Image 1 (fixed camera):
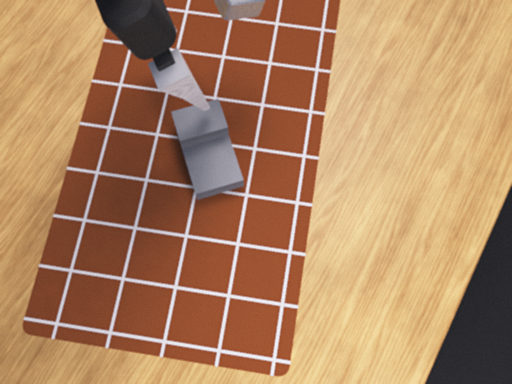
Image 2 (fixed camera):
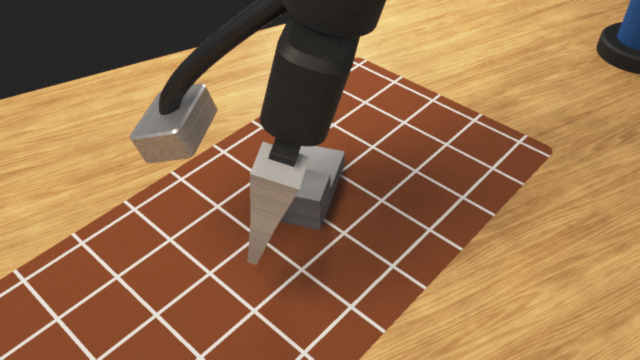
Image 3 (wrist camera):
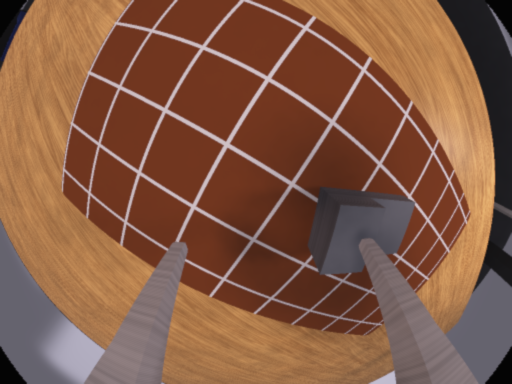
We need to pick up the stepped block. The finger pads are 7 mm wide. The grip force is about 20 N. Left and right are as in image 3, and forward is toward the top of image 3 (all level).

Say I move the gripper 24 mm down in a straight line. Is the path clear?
No.
